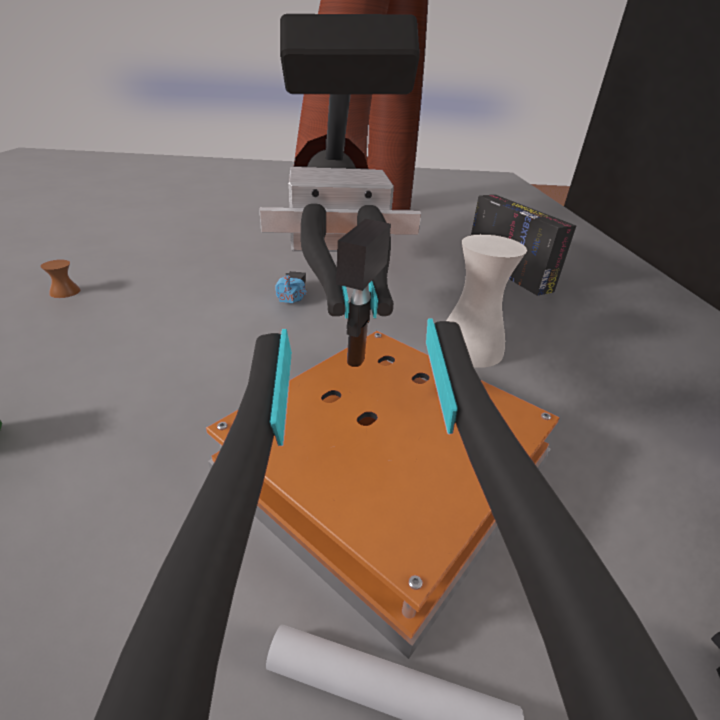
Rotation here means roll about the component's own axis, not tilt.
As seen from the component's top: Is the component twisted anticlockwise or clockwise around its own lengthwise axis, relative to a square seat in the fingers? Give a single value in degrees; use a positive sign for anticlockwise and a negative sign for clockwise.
-28
